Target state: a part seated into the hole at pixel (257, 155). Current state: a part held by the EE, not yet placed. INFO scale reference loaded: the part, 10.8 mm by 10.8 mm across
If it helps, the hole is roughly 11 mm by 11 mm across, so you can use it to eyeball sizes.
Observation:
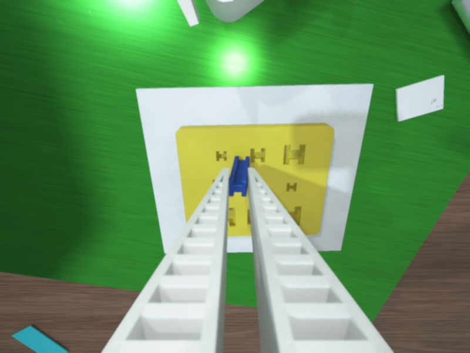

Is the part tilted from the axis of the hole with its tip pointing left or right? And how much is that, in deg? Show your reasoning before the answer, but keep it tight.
Tip at (242,162)
30 mm back along its center line: (238,182)
If it were straight, that would be at (243,180)
The difference has a component of 5.2 px left
At about 1.59 px/mm, that's 5.2 / 1.59 = 3.3 mm
Its back end leans asin(3.3 / 30) = 6° that way, so its tip points right
So: right, 6 deg
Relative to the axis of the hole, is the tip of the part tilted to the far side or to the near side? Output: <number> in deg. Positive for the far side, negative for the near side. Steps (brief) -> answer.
Tip at (242,162)
30 mm back along its center line: (238,182)
If it were straight, that would be at (243,180)
The difference has a component of 1.6 px to the far side
At about 1.44 px/mm, that's 1.6 / 1.44 = 1.1 mm
Its back end leans asin(1.1 / 30) = 2° that way, so its tip points to the near side
So: -2
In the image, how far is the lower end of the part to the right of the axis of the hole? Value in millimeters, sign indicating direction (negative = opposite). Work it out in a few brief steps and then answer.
Tip at (242,162), hole at (257,155)
Gap along the axis ≈ 2.7 mm
Pushed straight in, it lands at (242,161)
Its miss has a component of 16.3 px left
Scale that way ≈ 1.35 px/mm
Offset = 16.3 / 1.35 = 12.1 mm
So: -12.1
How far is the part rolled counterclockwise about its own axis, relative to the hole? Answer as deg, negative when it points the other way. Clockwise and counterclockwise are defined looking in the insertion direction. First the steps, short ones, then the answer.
Across its tip, its midline runs from (235,162) to (249,163)
Matched to the hole, that would run from (235,162) to (249,162)
So it's rolled about 1° clockwise
So: -1
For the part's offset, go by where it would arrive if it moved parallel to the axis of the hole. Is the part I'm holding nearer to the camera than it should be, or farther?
It's farther than it should be.
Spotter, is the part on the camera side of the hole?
No
